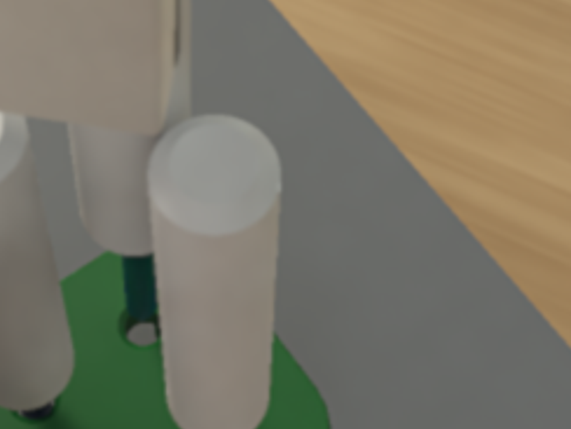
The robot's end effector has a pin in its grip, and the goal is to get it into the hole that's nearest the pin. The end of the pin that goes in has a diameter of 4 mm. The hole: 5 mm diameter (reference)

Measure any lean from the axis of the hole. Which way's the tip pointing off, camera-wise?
Away from the camera.
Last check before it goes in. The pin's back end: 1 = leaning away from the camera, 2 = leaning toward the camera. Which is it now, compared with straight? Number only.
2
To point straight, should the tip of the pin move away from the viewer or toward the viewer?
toward
